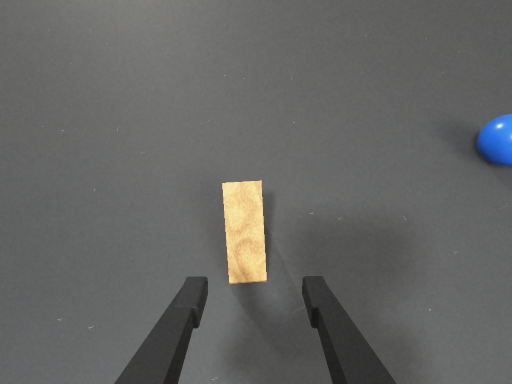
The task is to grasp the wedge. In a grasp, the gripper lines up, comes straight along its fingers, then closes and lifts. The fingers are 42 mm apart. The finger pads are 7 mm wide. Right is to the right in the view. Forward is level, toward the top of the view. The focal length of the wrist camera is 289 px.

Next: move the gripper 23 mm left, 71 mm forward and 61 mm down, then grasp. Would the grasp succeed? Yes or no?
No

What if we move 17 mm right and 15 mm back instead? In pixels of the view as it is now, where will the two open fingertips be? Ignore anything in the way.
(244, 321) and (344, 321)

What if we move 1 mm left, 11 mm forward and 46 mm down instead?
(219, 286) and (288, 286)

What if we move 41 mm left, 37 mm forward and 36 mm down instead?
(155, 239) and (223, 239)

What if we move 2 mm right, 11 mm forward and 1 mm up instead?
(213, 261) and (304, 261)

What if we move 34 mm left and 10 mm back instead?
(125, 309) and (223, 308)

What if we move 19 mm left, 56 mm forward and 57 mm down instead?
(199, 226) and (257, 226)

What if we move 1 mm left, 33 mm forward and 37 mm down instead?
(219, 245) and (287, 245)

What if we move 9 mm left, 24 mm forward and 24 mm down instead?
(202, 253) and (277, 253)
